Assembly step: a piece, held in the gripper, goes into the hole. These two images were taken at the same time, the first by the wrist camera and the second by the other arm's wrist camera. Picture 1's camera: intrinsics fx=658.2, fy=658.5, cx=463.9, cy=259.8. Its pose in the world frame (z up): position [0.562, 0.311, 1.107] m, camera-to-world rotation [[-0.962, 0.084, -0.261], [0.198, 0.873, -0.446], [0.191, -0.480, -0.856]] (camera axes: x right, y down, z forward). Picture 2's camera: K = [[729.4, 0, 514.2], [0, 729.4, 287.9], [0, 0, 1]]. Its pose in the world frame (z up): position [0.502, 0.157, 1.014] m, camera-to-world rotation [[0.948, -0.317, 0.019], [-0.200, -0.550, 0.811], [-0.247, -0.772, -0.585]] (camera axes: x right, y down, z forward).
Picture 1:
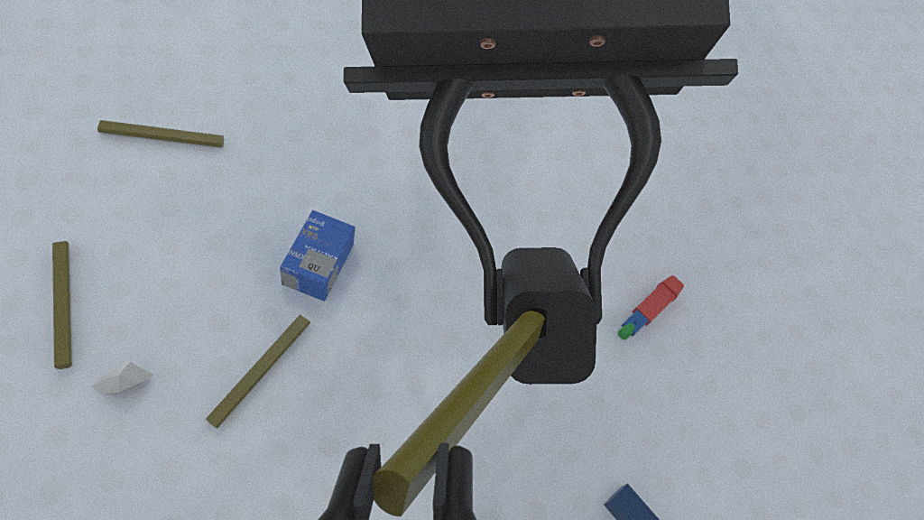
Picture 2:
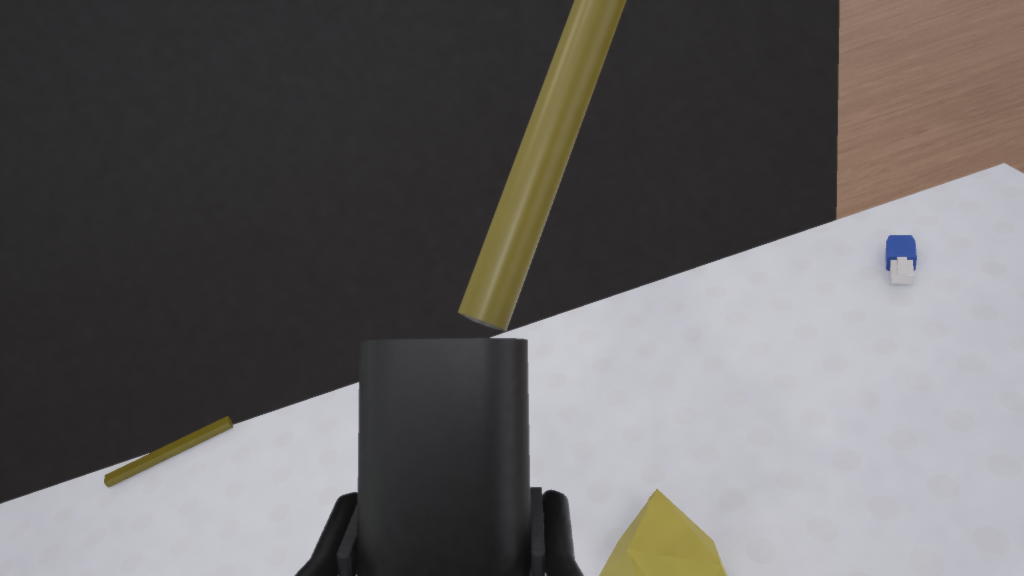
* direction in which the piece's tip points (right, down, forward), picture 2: [-0.34, 0.93, -0.12]
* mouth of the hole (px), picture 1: (536, 323)

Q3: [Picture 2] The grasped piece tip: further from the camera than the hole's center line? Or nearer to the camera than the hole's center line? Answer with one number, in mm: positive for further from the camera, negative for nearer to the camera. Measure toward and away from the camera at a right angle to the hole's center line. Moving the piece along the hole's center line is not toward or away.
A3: -0.6
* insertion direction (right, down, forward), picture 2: [0.01, 0.99, -0.12]
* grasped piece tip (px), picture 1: (532, 325)
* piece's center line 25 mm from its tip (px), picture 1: (503, 361)
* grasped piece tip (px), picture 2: (479, 321)
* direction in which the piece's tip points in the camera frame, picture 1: [0.38, -0.26, 0.89]
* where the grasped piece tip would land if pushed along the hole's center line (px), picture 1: (532, 322)

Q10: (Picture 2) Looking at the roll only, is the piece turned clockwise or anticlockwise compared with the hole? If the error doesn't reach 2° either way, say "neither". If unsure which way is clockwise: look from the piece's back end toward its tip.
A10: clockwise

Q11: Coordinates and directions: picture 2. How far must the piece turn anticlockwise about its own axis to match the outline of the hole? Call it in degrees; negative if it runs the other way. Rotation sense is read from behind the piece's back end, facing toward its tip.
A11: 16
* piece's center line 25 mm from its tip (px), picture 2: (533, 177)
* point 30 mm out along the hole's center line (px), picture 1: (546, 367)

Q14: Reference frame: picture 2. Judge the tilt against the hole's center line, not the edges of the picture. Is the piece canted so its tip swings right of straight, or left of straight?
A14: Left
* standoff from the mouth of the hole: 3.0 mm
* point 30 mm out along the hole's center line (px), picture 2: (470, 156)
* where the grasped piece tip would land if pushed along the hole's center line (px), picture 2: (479, 341)

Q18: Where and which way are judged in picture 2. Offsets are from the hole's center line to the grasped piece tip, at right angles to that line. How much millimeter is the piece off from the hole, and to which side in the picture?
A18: 1.2 mm to the right
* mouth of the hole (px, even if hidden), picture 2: (471, 341)

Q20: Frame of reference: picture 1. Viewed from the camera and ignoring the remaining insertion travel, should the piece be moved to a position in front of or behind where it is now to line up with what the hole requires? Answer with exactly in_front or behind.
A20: behind

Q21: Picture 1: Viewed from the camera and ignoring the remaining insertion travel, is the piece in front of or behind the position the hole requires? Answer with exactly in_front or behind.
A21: in_front
